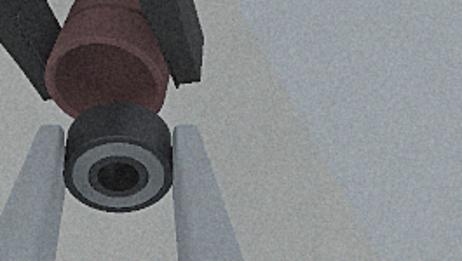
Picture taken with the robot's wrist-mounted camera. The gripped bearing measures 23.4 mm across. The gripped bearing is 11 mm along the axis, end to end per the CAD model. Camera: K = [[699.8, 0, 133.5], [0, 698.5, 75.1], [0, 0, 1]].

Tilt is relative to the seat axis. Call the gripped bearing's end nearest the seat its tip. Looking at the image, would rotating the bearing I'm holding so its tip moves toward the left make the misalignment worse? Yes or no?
Yes
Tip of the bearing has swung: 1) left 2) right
1
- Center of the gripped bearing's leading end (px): (119, 141)
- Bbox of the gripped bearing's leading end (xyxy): [66, 102, 171, 178]
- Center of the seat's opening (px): (104, 87)
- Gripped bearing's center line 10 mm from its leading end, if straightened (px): (110, 175)
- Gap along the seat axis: 11 mm
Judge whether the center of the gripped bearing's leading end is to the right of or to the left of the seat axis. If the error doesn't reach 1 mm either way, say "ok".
Right
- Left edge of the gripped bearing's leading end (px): (67, 132)
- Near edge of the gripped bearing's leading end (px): (130, 103)
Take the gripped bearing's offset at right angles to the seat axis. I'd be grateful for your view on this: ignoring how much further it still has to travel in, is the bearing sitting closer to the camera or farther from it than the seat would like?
farther
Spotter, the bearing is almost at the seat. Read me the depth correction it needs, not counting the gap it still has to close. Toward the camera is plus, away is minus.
+5 mm
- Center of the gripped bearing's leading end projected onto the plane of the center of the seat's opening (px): (127, 109)
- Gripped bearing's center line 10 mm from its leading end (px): (118, 174)
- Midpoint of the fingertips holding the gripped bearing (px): (118, 154)
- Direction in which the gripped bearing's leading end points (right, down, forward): [0.00, -0.62, 0.78]
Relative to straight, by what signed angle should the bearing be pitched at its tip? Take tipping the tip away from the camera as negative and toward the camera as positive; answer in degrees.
+4°
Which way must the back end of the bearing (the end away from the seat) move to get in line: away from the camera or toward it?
Away from the camera
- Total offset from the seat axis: 8 mm
